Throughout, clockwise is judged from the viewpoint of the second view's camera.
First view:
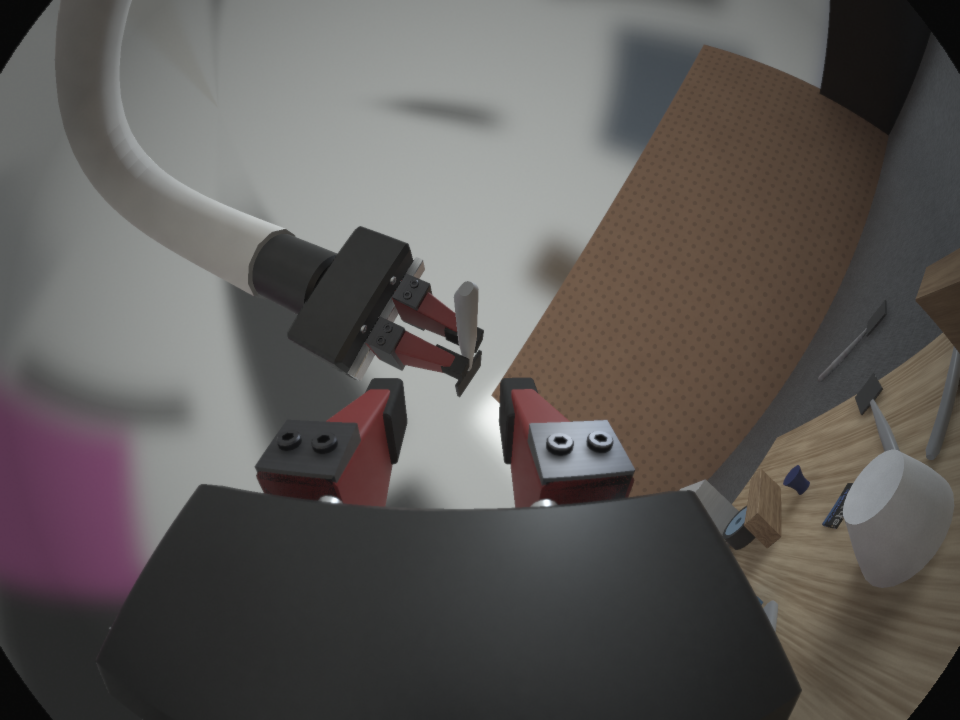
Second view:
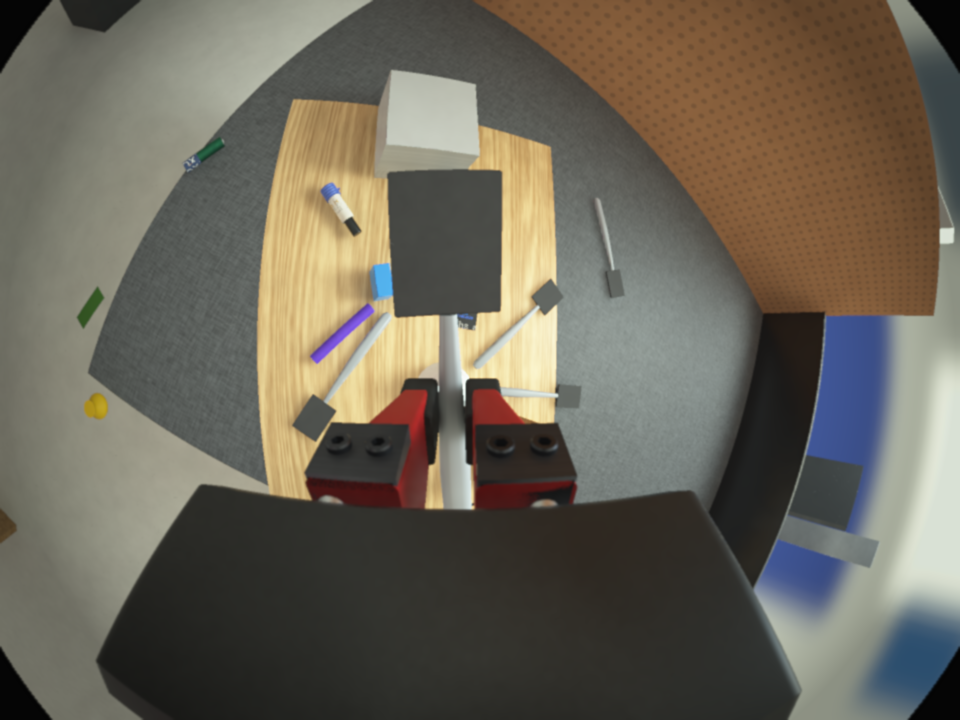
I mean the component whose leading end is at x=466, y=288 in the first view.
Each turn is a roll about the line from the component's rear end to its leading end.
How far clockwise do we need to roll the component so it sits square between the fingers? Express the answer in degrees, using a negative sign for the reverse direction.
7
